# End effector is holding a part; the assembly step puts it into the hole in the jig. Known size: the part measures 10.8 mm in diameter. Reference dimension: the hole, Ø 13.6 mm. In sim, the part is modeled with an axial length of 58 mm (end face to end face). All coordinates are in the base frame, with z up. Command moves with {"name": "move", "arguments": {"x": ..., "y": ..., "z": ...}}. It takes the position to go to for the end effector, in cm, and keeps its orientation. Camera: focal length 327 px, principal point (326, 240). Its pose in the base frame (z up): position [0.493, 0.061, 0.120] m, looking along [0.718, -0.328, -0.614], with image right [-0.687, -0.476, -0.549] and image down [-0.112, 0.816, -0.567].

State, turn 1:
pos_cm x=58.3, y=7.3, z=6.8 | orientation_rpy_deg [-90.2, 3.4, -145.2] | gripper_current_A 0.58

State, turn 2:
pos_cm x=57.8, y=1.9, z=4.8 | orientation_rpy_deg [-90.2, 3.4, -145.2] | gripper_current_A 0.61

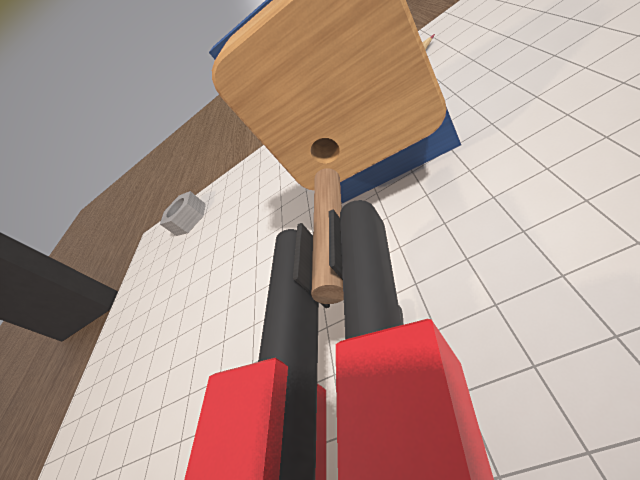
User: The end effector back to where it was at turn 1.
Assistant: {"name": "move", "arguments": {"x": 58.3, "y": 7.3, "z": 6.8}}
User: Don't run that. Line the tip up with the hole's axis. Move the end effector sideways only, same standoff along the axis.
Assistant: {"name": "move", "arguments": {"x": 57.8, "y": 1.9, "z": 4.9}}
